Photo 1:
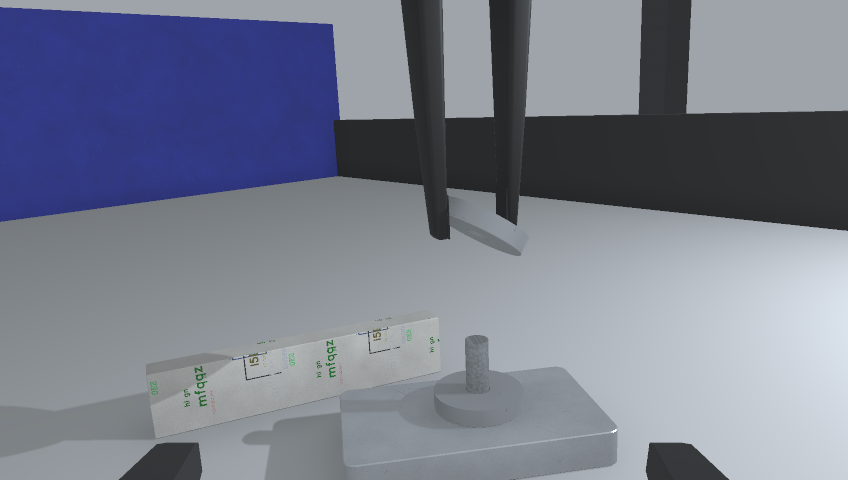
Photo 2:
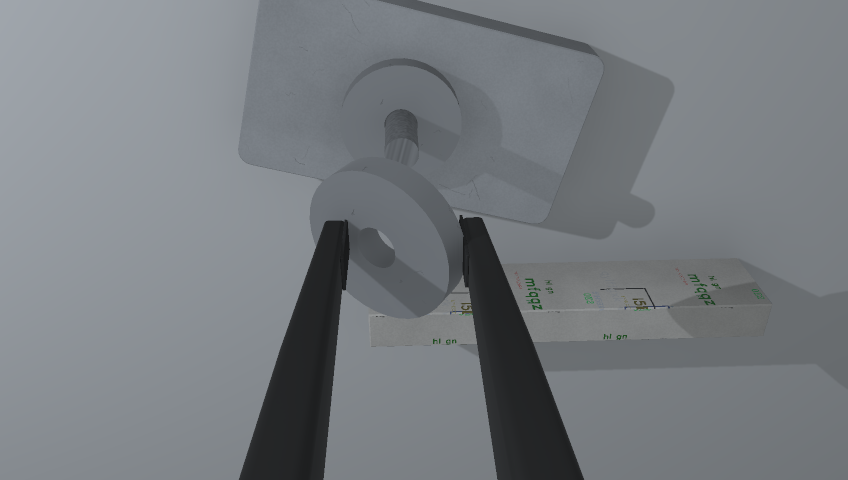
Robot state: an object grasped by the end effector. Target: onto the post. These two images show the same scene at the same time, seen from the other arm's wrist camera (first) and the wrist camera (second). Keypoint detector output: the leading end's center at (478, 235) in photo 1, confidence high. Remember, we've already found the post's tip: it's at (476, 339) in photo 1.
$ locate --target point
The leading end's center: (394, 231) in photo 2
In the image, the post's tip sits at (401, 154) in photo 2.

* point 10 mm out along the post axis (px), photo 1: (475, 321)
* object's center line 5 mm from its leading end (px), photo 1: (482, 226)
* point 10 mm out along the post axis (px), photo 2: (402, 166)
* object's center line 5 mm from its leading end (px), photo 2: (384, 240)
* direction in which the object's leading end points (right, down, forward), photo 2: [0.53, -0.48, 0.70]
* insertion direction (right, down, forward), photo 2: [-0.03, -0.50, 0.87]
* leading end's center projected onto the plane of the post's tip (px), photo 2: (394, 153)
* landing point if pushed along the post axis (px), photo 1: (481, 338)
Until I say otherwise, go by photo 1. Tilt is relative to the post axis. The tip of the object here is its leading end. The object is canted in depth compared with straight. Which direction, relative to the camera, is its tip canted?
Toward the camera
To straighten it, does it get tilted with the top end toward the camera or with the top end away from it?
Top toward
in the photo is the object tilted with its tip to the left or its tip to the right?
left
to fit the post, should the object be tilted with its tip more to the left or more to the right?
right
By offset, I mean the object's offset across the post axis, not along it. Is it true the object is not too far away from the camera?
No
